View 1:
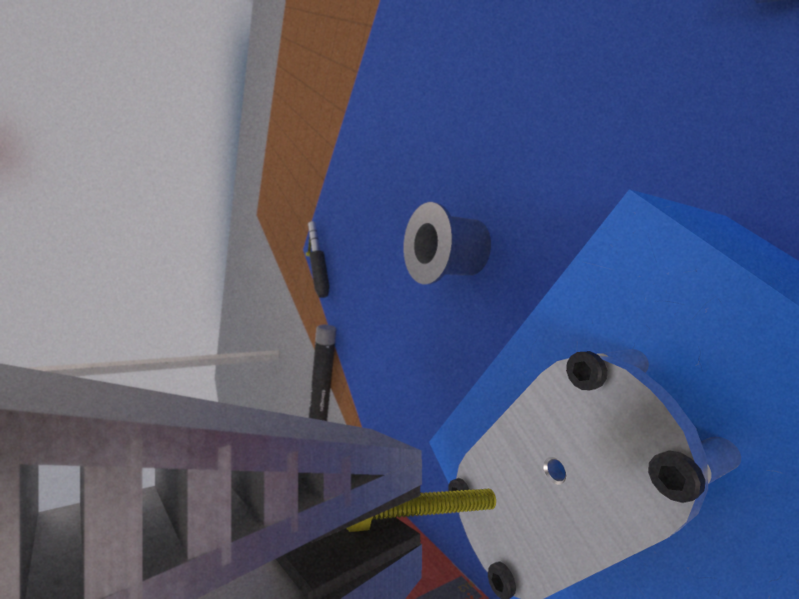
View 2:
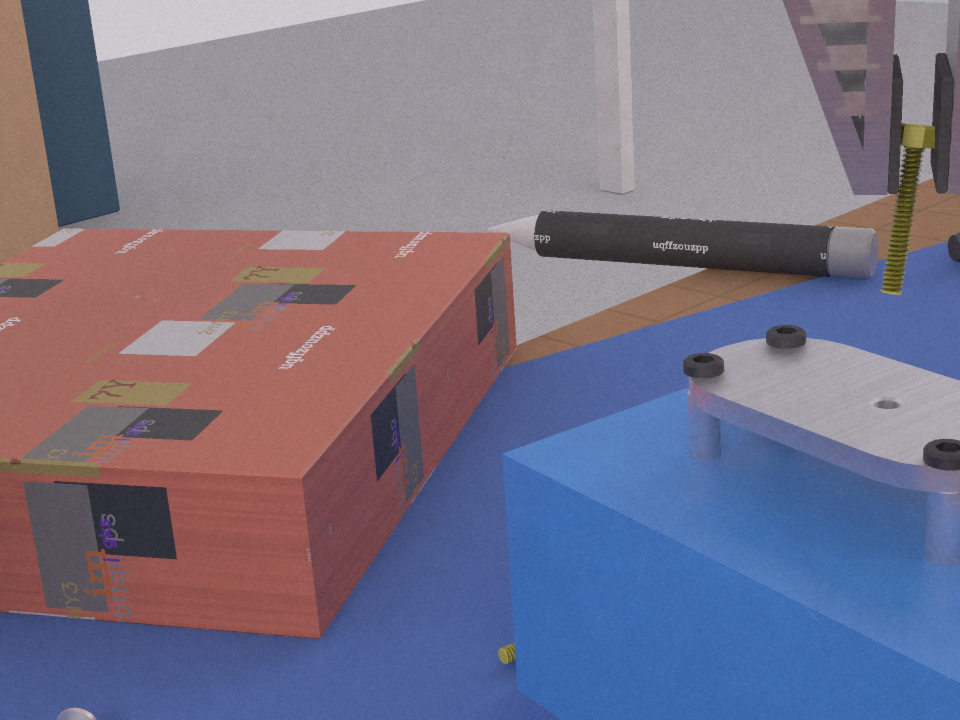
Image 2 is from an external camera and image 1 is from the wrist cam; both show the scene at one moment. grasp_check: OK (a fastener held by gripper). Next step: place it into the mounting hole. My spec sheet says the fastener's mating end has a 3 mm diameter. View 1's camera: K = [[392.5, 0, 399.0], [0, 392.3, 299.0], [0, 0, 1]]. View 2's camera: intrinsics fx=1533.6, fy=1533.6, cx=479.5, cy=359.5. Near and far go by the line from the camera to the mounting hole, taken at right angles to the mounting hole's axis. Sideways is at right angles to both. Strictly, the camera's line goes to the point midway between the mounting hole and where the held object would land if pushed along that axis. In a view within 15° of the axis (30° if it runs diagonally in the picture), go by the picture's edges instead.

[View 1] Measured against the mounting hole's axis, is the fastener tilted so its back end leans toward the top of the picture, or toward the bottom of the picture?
Up

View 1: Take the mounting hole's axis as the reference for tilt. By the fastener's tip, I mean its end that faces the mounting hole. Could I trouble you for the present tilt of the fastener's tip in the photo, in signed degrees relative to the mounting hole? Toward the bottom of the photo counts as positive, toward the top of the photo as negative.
+12°

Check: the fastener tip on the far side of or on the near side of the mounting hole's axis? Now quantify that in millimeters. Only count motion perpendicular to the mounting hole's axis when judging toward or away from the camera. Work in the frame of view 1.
Near side, 1 mm

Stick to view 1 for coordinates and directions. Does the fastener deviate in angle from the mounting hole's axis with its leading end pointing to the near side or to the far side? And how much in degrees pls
Near side, 3°

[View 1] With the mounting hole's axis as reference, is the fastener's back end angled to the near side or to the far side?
Far side

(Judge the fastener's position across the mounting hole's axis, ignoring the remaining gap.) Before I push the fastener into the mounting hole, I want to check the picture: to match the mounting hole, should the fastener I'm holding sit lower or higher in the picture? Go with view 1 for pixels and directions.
higher

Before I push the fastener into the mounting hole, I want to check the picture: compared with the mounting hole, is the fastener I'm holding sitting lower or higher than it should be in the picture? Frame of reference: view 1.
lower
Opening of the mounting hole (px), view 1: (554, 470)
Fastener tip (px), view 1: (491, 498)
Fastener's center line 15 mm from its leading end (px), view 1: (402, 505)
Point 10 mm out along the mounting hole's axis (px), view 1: (516, 484)
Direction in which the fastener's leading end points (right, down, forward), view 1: [0.91, 0.13, 0.38]
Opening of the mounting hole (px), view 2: (887, 402)
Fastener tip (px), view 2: (891, 292)
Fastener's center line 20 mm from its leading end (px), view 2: (914, 148)
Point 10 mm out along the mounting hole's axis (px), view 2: (889, 337)
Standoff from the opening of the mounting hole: 17 mm
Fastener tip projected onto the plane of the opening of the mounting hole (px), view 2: (887, 405)
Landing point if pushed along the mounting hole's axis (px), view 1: (560, 473)

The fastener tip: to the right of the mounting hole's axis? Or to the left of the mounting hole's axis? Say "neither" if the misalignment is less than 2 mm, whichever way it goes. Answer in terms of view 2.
neither
